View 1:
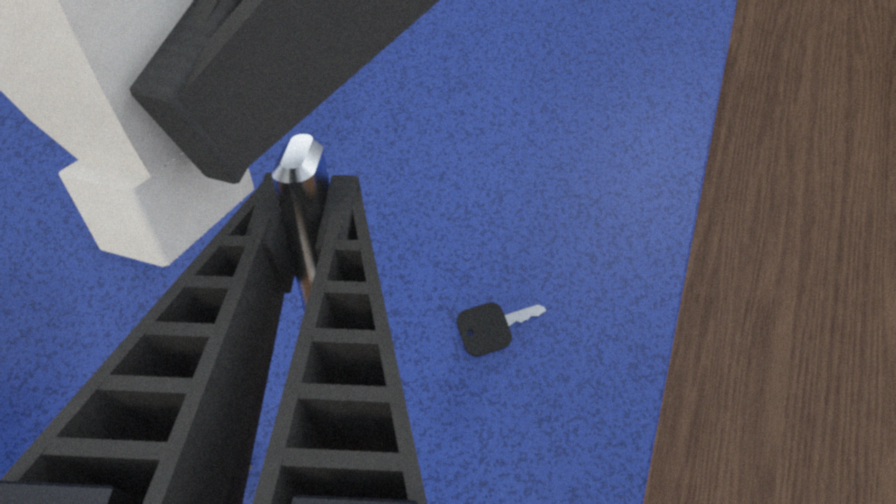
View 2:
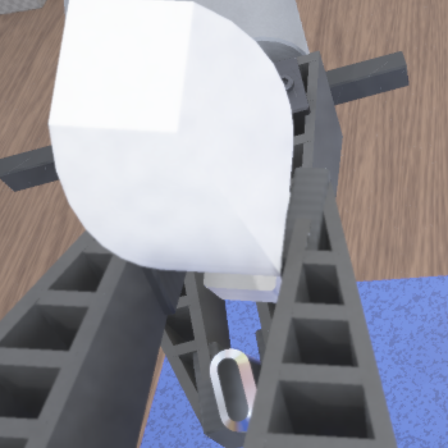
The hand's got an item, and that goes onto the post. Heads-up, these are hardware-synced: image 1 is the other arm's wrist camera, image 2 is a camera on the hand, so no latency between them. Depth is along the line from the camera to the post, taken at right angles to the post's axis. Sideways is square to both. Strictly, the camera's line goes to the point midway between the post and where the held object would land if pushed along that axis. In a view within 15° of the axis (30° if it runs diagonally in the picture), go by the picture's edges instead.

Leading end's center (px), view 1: [182, 217]
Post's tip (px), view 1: [296, 150]
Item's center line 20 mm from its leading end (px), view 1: [135, 103]
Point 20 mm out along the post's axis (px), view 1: [278, 53]
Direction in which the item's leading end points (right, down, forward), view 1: [0.03, 0.77, 0.64]
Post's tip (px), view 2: [232, 389]
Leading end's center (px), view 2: [257, 248]
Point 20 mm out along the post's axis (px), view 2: [204, 383]
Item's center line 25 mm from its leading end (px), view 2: [232, 214]
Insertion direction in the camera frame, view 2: [0.03, 0.21, 0.98]
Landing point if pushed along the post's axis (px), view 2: [260, 251]
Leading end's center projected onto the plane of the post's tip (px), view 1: [187, 231]
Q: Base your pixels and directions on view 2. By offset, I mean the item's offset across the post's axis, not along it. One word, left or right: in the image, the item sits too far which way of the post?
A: right
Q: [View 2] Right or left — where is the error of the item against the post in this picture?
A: Right
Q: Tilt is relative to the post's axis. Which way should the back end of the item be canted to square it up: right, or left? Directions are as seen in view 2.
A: It should be canted left.
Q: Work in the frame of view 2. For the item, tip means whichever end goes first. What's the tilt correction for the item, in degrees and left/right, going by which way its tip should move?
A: 2° right
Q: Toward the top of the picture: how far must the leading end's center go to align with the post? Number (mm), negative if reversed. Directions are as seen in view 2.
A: -28.8
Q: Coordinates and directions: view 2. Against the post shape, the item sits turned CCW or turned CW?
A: CW
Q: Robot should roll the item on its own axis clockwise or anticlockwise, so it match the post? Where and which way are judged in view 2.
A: anticlockwise
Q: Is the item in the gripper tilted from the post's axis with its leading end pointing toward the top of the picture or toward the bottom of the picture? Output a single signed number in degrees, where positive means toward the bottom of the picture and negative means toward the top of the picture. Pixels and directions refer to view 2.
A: 0
